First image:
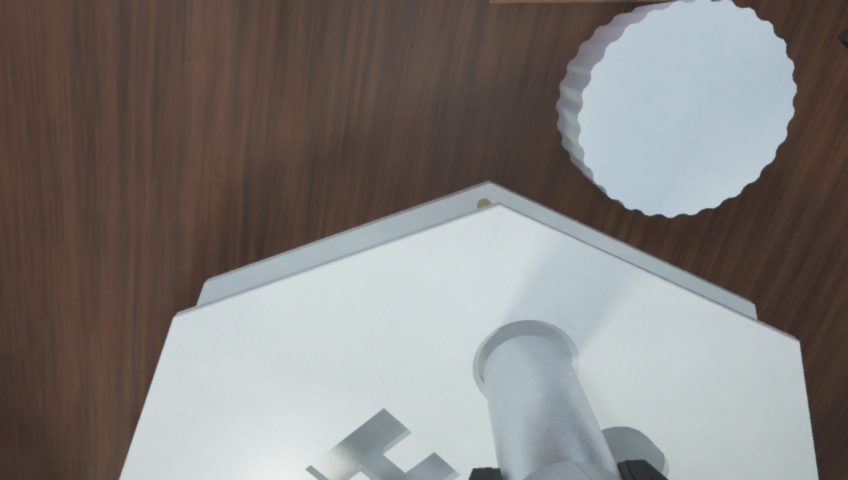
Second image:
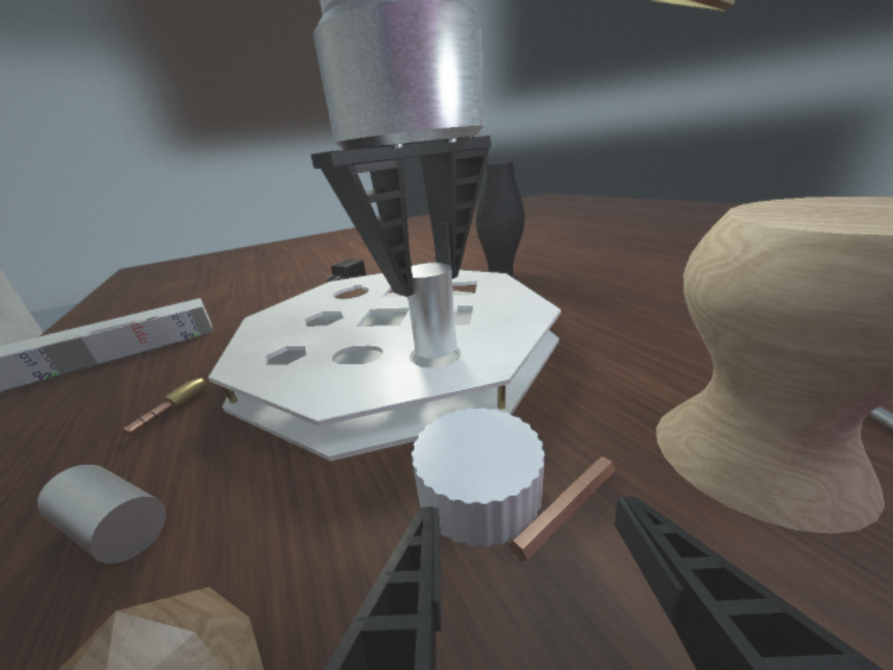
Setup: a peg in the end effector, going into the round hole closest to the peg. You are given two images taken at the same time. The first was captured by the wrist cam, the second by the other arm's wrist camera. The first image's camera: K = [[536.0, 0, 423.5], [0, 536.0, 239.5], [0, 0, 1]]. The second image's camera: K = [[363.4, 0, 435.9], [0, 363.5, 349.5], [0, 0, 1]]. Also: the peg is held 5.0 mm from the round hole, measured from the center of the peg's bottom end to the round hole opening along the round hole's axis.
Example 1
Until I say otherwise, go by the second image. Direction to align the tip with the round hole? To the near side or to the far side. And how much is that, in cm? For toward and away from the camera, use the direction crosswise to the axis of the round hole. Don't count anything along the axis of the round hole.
0.1 cm to the far side
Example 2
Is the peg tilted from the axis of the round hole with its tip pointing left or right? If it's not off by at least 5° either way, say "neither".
neither
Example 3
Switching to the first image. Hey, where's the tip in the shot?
[527, 373]
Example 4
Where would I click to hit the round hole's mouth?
[525, 367]
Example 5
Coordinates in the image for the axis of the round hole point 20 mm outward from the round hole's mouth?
[537, 407]
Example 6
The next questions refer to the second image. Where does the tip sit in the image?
[435, 347]
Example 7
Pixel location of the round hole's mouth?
[435, 354]
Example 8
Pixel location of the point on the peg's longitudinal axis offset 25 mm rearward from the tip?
[431, 311]
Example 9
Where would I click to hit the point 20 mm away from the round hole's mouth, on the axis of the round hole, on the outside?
[432, 326]
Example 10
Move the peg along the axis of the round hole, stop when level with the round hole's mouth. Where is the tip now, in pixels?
[436, 354]
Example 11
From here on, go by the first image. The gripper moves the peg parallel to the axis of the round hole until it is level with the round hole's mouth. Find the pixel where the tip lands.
[524, 364]
